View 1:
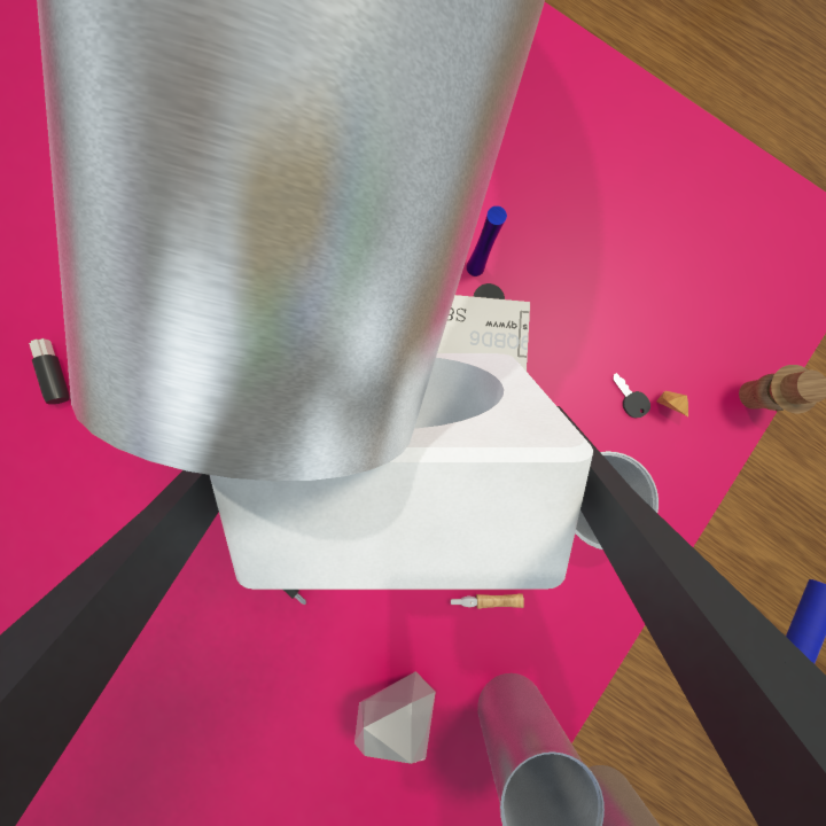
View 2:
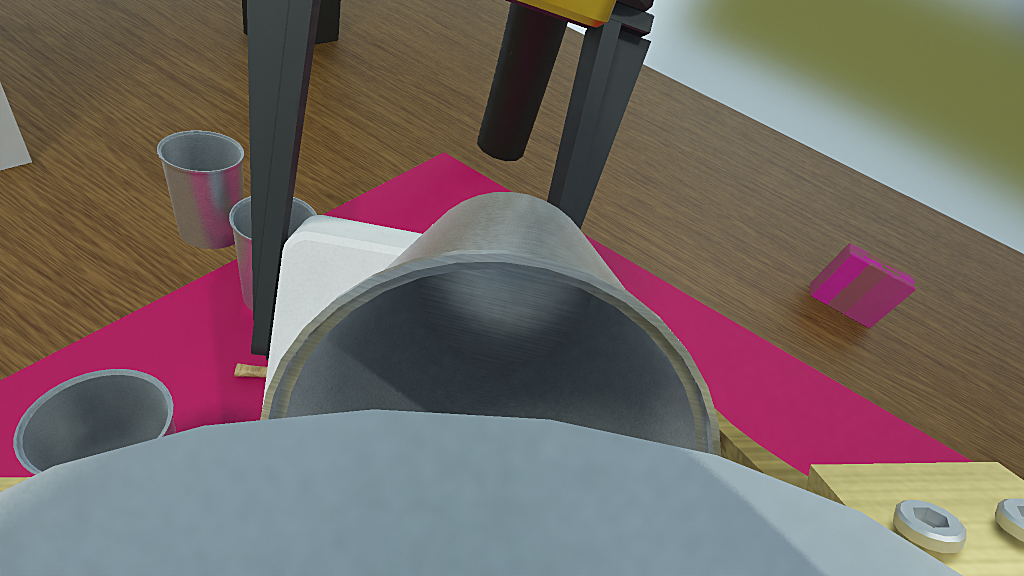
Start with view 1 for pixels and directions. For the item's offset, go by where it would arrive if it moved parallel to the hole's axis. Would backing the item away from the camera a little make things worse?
No

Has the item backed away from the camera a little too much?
No

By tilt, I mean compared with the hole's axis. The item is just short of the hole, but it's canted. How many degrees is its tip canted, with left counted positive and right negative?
+15°

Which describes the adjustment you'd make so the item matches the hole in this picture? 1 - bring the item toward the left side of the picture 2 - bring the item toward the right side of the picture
2

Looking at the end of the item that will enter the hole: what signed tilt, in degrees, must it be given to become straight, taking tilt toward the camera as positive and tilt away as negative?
-2°

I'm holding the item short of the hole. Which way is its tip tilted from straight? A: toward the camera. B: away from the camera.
A

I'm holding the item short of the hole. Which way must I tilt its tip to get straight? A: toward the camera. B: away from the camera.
B
